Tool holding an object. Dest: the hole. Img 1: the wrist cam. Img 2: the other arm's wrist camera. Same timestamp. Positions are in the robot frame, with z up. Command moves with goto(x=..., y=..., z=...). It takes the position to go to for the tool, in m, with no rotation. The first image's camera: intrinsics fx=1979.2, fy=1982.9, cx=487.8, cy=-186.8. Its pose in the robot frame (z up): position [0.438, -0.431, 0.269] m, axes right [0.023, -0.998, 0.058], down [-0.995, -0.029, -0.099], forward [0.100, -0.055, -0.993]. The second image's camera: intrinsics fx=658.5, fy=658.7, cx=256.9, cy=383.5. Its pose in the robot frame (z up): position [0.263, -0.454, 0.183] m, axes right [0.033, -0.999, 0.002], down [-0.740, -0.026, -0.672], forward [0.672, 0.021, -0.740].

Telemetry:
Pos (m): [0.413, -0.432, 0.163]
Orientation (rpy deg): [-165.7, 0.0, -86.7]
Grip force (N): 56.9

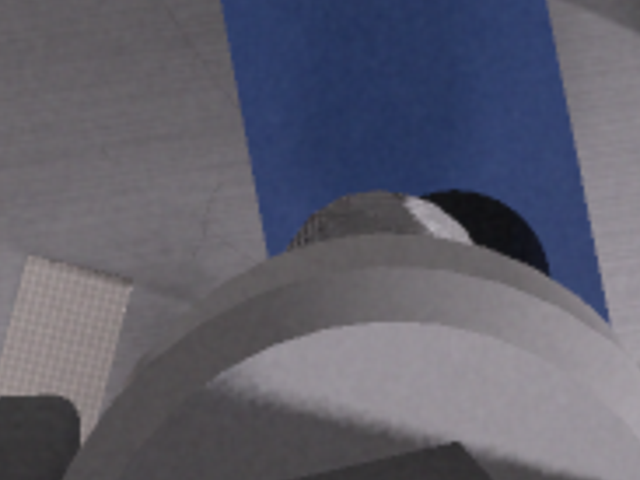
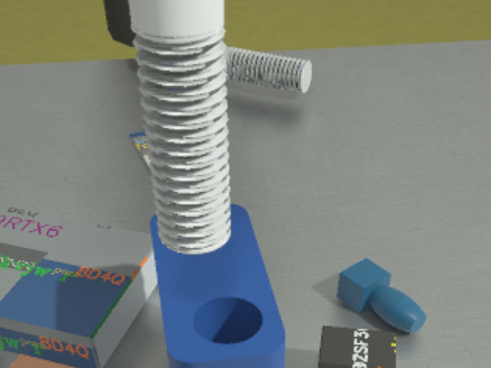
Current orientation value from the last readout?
[-165.7, 0.0, -86.7]
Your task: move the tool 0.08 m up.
goto(x=0.413, y=-0.432, z=0.243)
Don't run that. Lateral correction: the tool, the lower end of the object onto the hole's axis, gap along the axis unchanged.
goto(x=0.410, y=-0.440, z=0.163)
